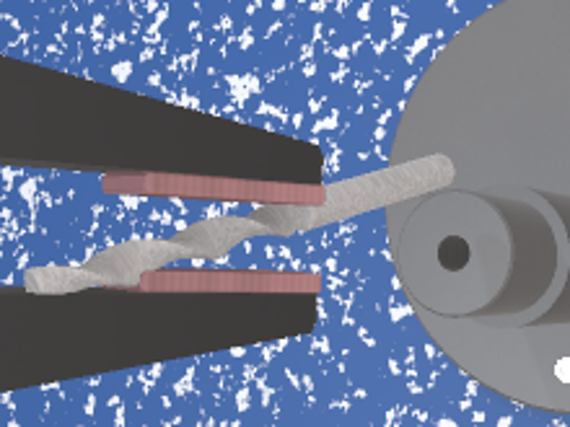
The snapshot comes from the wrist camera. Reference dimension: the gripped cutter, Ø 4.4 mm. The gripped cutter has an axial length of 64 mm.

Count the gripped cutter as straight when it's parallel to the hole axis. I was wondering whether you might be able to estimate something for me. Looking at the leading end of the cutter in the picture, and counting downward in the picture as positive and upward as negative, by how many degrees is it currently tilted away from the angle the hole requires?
-16°
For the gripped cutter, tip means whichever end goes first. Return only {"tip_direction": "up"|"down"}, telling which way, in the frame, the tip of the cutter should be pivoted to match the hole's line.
{"tip_direction": "down"}
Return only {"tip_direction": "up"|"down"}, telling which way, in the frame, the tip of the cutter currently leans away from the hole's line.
{"tip_direction": "up"}
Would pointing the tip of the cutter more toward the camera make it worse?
Yes
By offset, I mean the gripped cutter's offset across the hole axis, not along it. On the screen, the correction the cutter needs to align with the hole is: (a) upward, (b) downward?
(b) downward
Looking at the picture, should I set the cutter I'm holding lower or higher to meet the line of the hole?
lower
